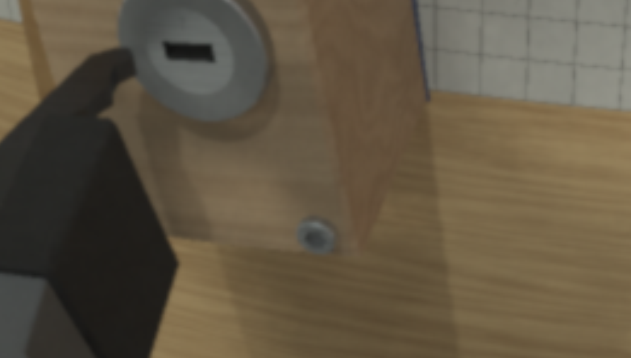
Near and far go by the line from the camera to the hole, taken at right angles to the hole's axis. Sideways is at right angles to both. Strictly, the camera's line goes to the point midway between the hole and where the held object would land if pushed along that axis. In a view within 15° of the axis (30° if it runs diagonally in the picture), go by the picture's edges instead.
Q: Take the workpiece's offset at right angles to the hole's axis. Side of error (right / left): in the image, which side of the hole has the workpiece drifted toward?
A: Left

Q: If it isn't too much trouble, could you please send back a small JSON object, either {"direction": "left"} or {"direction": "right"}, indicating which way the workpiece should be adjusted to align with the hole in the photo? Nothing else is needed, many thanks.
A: {"direction": "right"}

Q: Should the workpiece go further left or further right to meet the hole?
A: right

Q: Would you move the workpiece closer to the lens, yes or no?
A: Yes

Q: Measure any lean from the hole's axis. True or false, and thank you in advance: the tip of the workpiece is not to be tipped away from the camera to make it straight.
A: True

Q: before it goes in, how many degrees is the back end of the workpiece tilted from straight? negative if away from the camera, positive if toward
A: +9°
